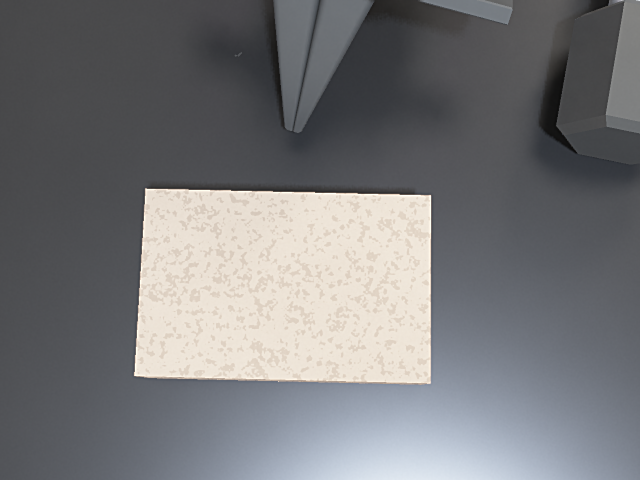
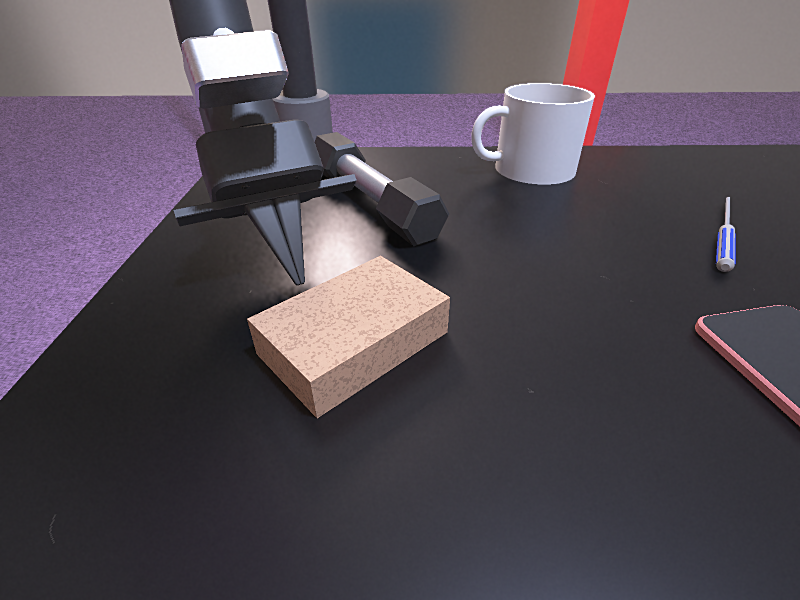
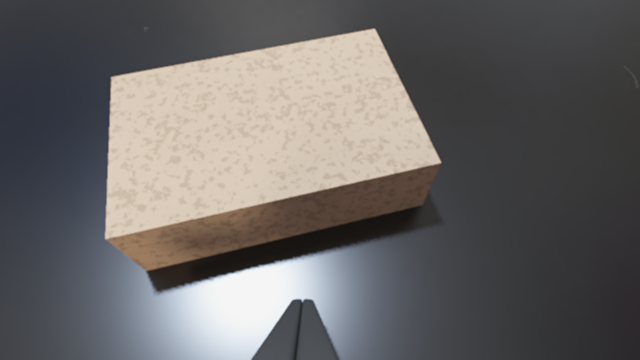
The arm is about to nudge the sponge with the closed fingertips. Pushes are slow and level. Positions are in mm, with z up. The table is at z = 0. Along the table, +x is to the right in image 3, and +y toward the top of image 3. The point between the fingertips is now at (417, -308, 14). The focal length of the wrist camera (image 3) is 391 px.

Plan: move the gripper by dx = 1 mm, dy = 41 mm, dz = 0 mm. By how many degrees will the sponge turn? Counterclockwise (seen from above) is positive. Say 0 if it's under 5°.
8

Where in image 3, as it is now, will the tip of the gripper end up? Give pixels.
(308, 181)

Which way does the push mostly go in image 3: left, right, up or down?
up

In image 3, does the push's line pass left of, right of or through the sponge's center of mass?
Right of it
